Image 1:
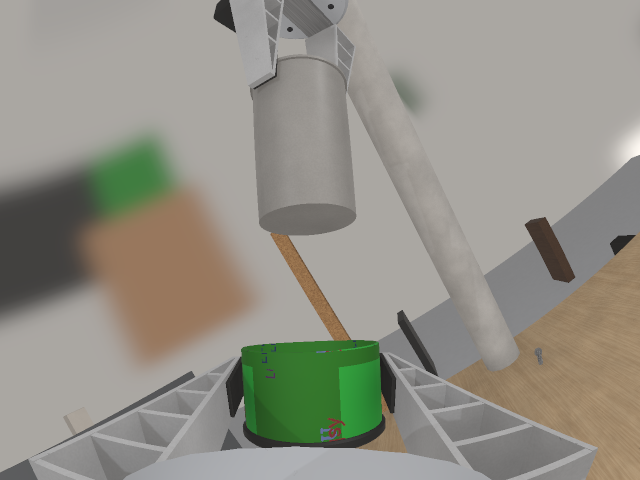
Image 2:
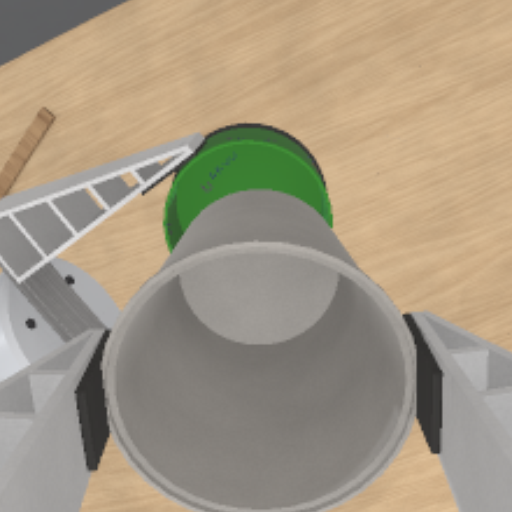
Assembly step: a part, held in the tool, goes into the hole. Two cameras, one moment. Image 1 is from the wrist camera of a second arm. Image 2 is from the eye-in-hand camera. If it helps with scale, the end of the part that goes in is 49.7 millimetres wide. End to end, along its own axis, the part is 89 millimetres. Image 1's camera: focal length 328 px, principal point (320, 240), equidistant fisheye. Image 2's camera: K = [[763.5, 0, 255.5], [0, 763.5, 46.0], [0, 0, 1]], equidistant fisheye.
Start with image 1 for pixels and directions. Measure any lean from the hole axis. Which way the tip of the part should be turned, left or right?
It should be turned to the left.
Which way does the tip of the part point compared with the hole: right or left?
Right
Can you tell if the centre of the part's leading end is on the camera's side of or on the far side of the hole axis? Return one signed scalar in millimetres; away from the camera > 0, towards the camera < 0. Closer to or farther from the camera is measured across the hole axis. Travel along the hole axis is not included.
+3.9
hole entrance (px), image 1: (310, 345)
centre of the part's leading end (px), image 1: (307, 221)
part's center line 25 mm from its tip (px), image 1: (304, 177)
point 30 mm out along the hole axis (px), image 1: (307, 282)
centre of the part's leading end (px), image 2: (259, 270)
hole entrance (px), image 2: (247, 223)
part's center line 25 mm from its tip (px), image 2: (259, 295)
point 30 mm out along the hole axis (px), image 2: (247, 245)
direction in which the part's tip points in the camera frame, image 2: [0.00, 0.02, 1.00]
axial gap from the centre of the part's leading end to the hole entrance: 61.6 mm
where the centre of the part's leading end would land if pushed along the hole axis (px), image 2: (258, 220)
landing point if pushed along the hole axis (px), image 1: (313, 344)
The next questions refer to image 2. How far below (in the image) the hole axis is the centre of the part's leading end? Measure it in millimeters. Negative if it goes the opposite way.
-1.4
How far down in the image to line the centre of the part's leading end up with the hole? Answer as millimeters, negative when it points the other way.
+1.4
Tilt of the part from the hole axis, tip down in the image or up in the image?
down
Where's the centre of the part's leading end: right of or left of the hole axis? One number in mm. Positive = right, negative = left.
+4.0
